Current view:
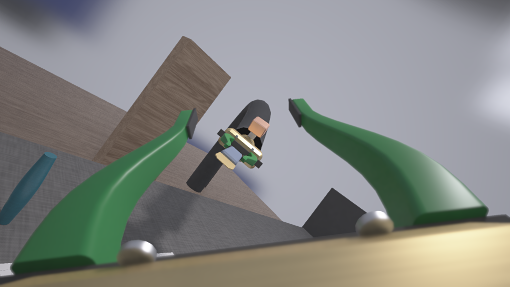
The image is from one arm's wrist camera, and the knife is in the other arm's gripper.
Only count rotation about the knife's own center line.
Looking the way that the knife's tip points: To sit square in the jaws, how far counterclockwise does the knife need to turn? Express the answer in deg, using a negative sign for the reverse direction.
-2

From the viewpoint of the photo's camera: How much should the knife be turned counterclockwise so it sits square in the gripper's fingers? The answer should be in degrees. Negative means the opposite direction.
2

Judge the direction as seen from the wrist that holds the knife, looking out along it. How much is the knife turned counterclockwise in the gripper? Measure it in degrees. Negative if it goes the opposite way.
2

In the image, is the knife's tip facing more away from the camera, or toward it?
Toward
